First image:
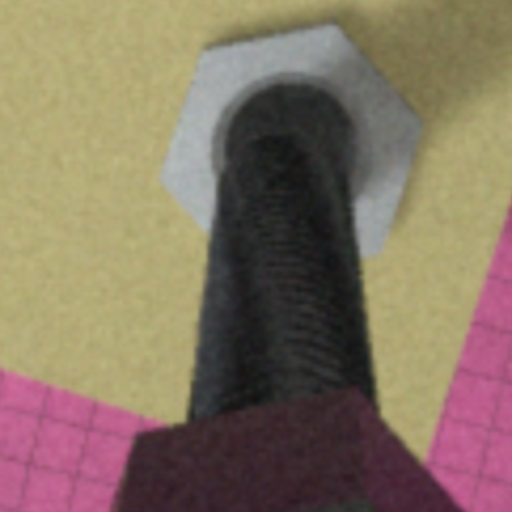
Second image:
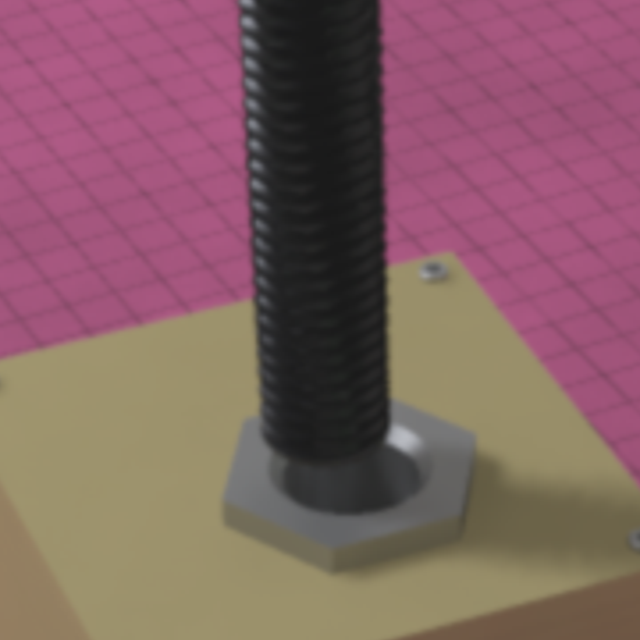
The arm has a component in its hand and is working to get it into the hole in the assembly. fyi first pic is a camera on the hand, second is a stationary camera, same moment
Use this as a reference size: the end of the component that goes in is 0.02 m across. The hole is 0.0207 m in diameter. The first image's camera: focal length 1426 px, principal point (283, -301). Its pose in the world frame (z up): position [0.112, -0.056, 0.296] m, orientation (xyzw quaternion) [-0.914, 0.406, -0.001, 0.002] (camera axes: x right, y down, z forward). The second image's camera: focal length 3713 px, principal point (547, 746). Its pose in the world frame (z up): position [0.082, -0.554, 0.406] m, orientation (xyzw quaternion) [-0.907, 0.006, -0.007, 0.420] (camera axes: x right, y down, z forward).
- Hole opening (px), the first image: (291, 153)
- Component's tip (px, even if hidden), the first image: (283, 192)
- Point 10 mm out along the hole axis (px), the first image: (292, 174)
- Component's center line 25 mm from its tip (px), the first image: (283, 258)
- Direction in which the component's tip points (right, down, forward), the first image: [0.00, 0.01, 1.00]
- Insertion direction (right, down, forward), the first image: [0.00, 0.01, 1.00]
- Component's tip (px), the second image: (325, 431)
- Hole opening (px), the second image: (350, 466)
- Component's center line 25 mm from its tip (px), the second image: (320, 289)
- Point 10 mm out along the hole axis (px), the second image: (348, 411)
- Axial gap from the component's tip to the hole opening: 7.4 mm
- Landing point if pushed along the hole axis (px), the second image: (327, 472)
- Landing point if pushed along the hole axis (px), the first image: (283, 176)

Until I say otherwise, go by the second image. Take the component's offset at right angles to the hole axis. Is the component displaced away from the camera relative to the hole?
No

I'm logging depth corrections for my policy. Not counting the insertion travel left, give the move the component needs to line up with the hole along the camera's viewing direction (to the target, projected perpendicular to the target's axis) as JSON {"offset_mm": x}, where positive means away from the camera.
{"offset_mm": 1.3}

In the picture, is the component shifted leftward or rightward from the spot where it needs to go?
It's shifted leftward.

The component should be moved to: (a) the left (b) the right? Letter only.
b

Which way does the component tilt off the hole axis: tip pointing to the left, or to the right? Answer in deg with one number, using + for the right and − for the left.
0

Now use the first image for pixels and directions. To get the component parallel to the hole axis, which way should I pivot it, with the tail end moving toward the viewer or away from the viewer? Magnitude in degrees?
0 degrees

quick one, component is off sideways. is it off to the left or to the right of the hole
to the left

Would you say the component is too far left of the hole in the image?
Yes
